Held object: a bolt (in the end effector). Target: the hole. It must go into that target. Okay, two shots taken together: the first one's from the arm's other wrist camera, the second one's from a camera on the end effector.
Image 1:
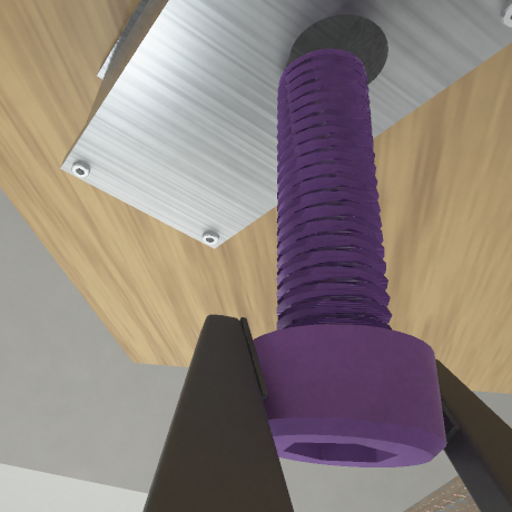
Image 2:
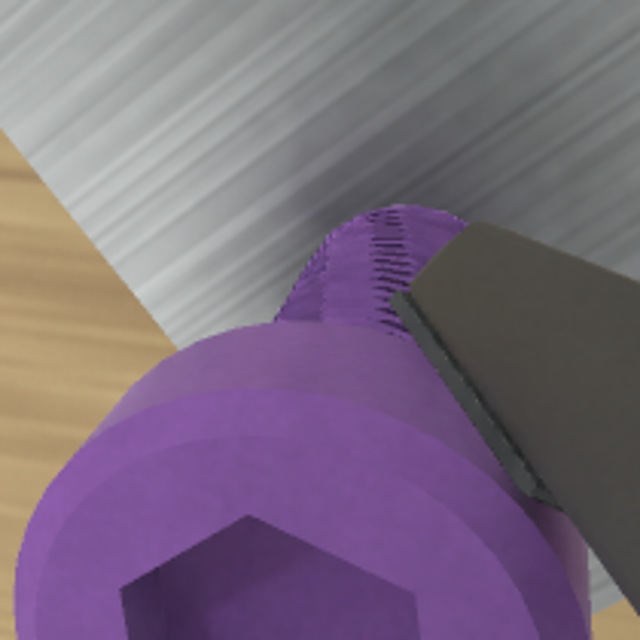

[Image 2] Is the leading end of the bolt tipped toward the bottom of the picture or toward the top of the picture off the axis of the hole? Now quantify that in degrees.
3° up
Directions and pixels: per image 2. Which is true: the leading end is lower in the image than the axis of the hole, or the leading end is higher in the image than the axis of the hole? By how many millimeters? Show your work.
Leading end at (405, 293), hole at (449, 328)
Gap along the axis ≈ 1.2 mm
Pushed straight in, it lands at (405, 291)
Its miss has a component of 33.1 px toward the top of the picture
Scale that way ≈ 9.27 px/mm
Offset = 33.1 / 9.27 = 3.6 mm
Final answer: 3.6 mm higher
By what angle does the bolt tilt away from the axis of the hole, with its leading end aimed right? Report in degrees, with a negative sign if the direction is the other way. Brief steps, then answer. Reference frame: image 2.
Leading end at (405, 293)
50 mm back along its center line: (346, 458)
If it were straight, that would be at (422, 430)
The difference has a component of 72.9 px left
At about 14.72 px/mm, that's 72.9 / 14.72 = 5.0 mm
Its back end leans asin(5.0 / 50) = 6° that way, so its leading end points right
Final answer: +6
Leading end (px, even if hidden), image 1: (321, 81)
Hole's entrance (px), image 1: (336, 58)
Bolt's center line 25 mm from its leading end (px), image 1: (324, 166)
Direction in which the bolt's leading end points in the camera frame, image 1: [0.13, -0.89, 0.44]
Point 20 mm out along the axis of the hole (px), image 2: (461, 376)
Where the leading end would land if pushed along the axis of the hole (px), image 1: (321, 78)
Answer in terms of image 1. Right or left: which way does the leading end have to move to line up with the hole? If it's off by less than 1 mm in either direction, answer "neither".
Right
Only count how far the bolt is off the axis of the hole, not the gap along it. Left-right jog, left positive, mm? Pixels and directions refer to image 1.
-3.2 mm
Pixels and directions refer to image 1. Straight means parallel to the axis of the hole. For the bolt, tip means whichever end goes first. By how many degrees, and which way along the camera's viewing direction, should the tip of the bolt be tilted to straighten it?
5° away from the camera
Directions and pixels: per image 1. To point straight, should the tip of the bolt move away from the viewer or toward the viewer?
away
